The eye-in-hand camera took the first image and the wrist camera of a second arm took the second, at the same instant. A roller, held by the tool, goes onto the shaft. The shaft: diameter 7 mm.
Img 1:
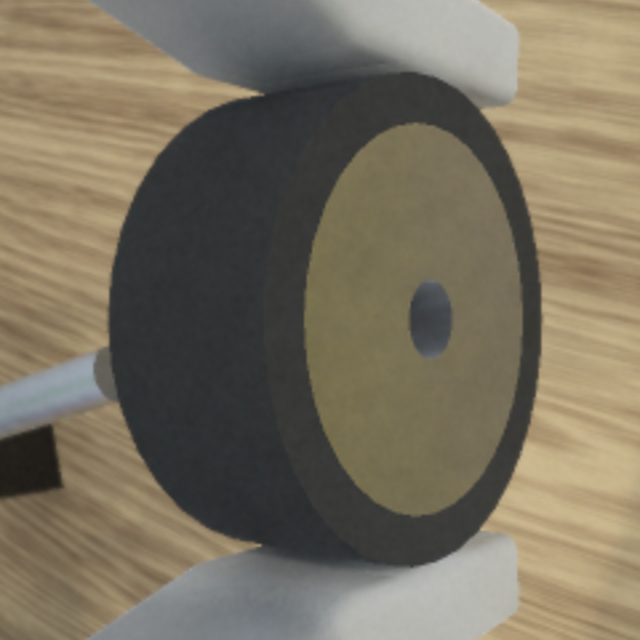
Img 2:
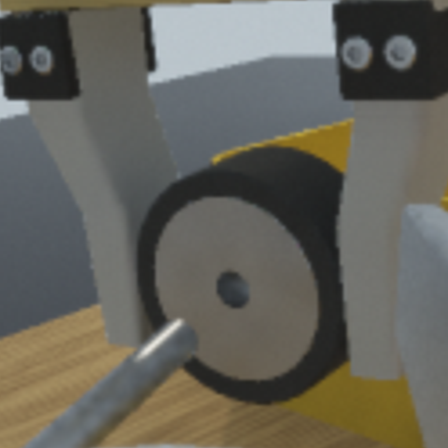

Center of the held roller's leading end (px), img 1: (274, 319)
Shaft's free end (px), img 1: (115, 373)
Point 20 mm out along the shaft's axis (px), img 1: (223, 337)
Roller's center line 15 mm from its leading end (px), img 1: (386, 319)
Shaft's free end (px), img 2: (178, 340)
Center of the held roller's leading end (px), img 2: (233, 289)
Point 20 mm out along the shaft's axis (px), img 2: (219, 303)
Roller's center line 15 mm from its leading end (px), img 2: (273, 265)
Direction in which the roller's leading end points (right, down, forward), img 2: [-0.57, 0.21, -0.79]
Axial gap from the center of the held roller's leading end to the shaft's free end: 0.0281 m
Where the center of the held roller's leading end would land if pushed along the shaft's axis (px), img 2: (178, 339)
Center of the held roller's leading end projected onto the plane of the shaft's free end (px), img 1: (114, 372)
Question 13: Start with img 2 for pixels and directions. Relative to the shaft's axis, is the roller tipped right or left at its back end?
Right
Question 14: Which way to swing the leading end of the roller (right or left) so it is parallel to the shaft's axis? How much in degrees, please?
Right, 12.9°
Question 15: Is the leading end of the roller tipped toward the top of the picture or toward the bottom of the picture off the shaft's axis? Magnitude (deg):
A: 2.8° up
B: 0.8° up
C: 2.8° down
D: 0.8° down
C
